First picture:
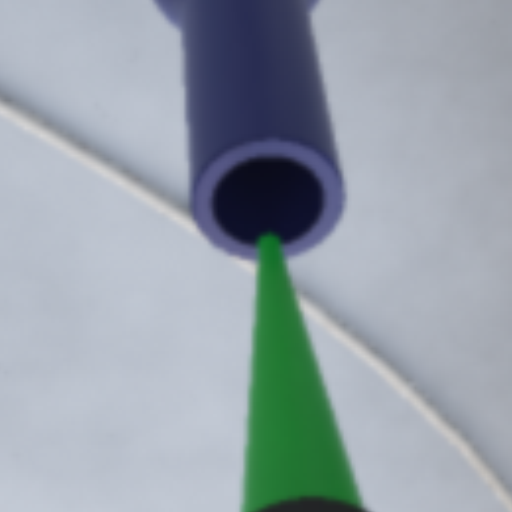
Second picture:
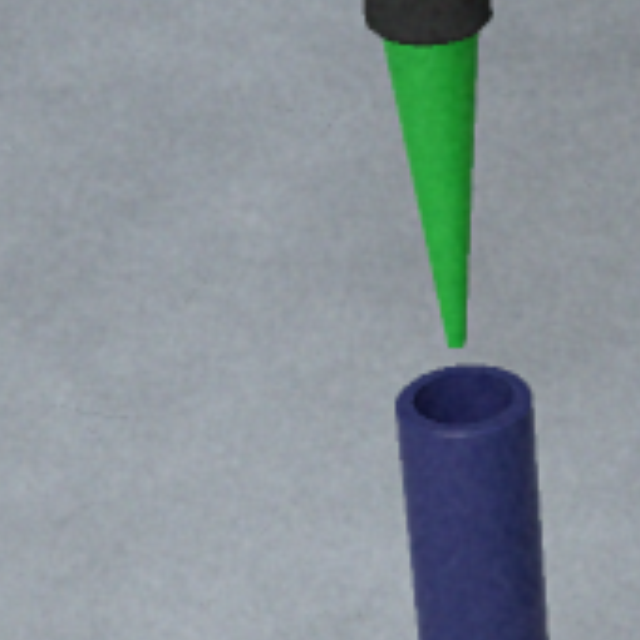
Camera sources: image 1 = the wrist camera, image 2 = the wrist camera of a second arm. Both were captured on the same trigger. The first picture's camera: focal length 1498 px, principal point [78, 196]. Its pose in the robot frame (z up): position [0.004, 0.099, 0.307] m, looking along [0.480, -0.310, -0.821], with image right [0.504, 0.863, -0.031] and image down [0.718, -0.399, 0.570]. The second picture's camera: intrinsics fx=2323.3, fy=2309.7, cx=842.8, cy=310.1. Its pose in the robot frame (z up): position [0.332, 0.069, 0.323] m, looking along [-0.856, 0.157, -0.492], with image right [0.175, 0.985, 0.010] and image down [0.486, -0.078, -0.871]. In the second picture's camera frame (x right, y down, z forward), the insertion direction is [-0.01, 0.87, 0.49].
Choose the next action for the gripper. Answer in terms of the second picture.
It's lined up and straight, so guide it straight in.
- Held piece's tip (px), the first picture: [269, 243]
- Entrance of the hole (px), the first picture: [268, 202]
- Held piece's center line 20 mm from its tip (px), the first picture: [285, 374]
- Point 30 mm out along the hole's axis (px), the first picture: [292, 394]
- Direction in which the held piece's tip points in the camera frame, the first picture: [0.03, -0.57, 0.82]
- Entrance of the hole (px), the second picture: [463, 397]
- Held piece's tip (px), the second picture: [456, 344]
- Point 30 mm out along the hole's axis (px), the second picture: [445, 174]
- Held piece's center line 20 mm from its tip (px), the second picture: [443, 194]
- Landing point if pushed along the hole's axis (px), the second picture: [460, 397]
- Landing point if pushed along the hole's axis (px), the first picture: [264, 202]
